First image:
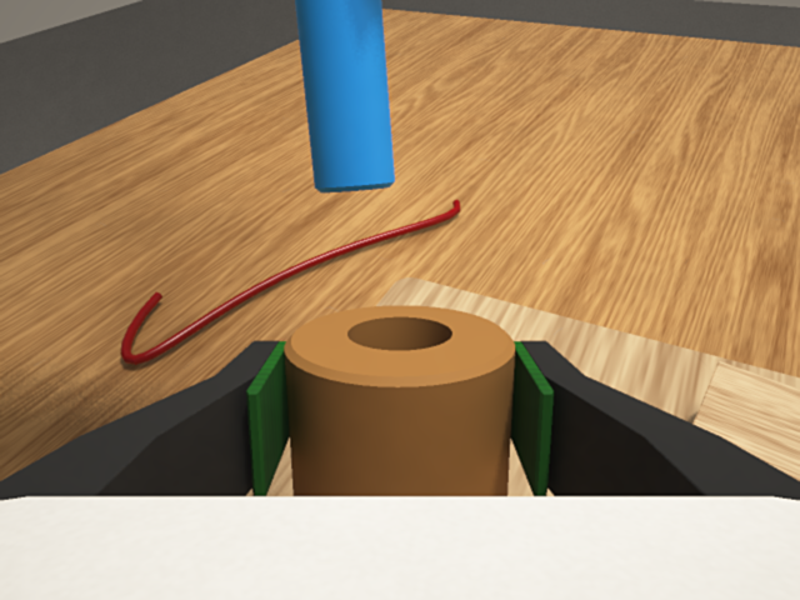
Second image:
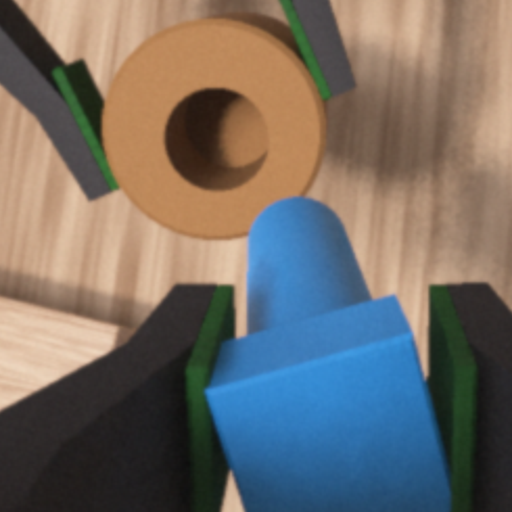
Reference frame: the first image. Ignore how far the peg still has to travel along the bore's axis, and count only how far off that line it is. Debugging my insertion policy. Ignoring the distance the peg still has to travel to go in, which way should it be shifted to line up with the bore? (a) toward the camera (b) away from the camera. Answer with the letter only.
a
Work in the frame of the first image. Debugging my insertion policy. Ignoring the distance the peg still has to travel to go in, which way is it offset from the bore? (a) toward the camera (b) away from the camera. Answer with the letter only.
b
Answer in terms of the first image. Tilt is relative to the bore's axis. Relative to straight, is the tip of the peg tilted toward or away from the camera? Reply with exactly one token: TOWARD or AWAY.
TOWARD
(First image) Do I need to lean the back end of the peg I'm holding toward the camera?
Yes.
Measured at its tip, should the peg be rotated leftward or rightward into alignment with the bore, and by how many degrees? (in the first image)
Leftward, 4°
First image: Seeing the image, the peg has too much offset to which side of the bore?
The left
